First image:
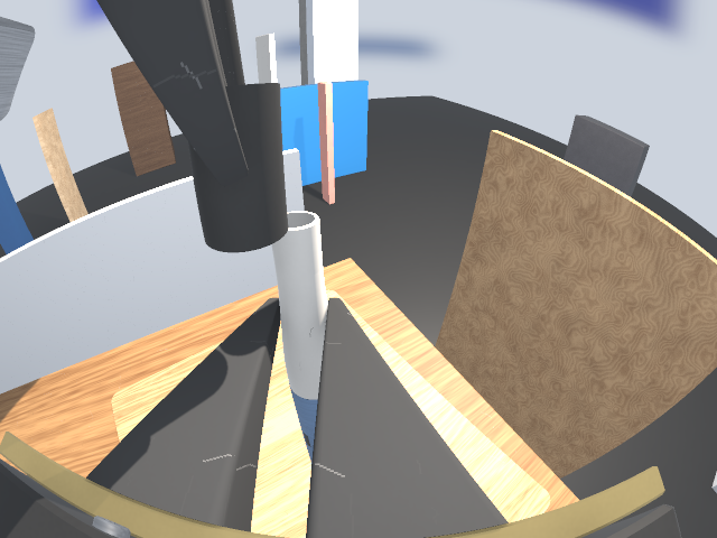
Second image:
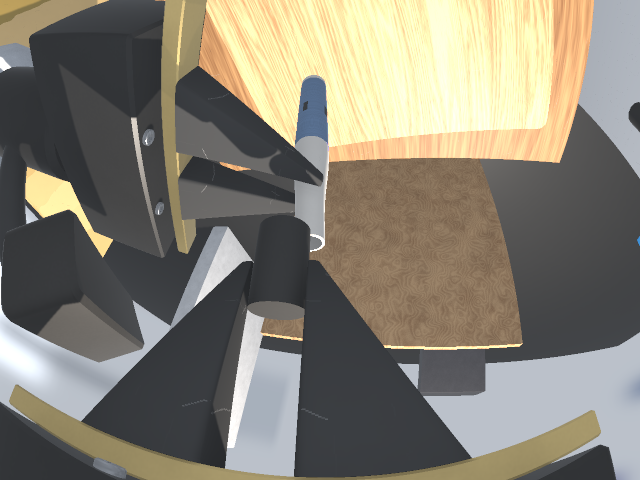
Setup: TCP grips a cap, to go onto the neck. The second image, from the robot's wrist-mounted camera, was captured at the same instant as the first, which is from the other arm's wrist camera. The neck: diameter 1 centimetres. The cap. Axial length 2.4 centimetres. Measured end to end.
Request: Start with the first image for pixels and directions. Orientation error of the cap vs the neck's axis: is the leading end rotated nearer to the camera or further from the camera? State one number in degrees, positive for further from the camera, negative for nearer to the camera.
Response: 1

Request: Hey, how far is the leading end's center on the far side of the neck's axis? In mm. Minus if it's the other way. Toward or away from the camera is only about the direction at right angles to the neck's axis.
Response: -6.8

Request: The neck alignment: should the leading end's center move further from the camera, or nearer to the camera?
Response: Further

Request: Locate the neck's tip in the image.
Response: (293, 219)

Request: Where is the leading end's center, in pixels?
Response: (246, 233)

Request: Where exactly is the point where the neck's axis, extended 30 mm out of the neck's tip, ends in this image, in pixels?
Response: (283, 60)

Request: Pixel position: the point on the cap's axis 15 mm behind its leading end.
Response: (235, 145)

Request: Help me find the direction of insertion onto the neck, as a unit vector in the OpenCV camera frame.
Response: [0.01, 0.87, 0.50]

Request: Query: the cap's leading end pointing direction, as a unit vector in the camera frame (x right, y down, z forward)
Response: [-0.01, 0.86, 0.51]

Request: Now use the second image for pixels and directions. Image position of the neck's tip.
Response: (309, 243)

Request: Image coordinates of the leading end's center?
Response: (284, 230)

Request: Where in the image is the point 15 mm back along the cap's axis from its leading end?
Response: (280, 278)

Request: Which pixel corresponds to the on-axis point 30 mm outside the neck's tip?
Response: (307, 338)

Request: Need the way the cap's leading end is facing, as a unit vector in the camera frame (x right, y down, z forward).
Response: [0.02, -0.83, 0.55]

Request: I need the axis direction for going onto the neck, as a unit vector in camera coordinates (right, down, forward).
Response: [0.00, -0.82, 0.57]

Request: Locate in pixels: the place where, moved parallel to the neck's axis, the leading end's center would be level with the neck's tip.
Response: (285, 226)

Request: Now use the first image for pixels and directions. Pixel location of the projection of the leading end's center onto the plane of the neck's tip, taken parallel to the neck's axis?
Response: (247, 240)

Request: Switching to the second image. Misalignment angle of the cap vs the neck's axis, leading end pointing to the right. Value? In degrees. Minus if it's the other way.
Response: 1
